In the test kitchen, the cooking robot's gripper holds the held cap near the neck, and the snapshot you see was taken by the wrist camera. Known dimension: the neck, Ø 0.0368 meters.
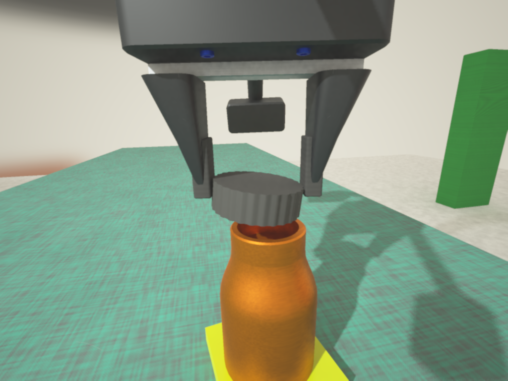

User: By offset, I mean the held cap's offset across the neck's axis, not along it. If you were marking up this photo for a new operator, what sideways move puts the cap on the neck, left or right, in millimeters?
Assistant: Right, 6 mm
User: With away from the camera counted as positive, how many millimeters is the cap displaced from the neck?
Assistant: 4 mm
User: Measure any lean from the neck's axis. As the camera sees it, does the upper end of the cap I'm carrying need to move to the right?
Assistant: No
